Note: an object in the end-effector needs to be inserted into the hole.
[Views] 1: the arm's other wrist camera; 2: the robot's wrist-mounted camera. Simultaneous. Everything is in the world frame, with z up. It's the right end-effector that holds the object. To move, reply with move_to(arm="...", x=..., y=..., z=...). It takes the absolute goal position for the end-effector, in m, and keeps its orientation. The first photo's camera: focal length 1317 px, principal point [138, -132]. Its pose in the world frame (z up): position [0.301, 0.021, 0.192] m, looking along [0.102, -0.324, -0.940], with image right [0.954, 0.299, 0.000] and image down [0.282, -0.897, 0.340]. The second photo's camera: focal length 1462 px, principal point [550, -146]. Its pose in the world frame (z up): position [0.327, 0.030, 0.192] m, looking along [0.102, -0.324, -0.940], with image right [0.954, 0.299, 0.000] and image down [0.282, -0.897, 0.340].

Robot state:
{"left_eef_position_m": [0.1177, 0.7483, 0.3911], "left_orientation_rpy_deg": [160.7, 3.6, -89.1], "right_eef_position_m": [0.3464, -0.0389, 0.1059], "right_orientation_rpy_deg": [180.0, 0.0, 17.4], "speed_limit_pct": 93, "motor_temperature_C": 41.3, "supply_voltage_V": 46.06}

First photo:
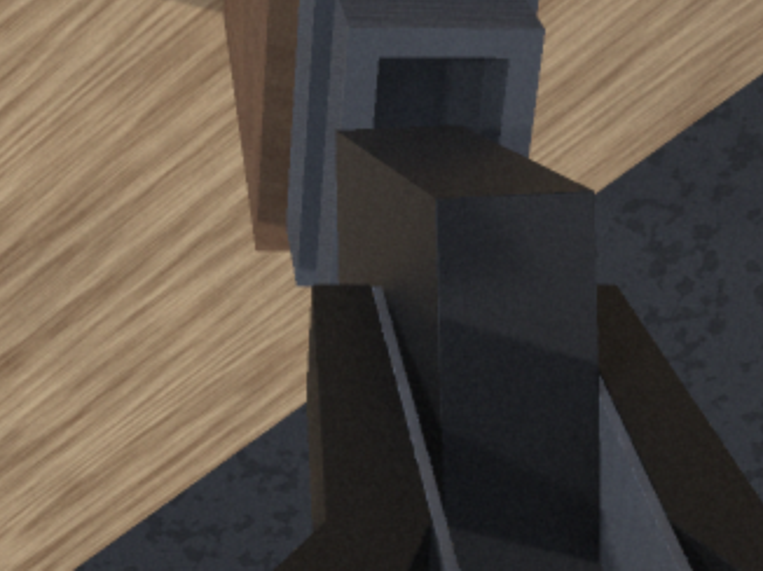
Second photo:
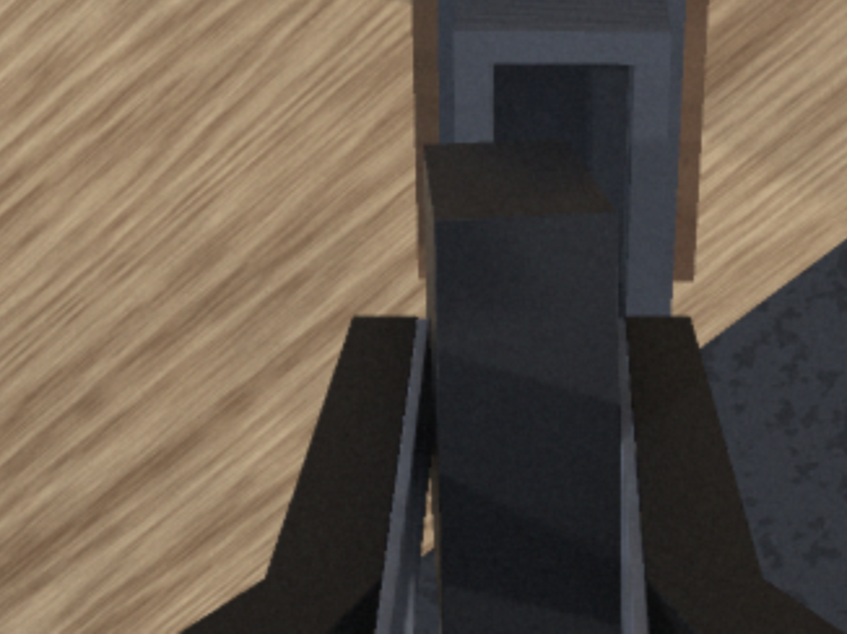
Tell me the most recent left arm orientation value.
[160.7, 3.6, -89.1]
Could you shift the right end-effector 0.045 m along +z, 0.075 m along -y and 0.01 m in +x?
move_to(arm="right", x=0.3564, y=-0.1139, z=0.1509)
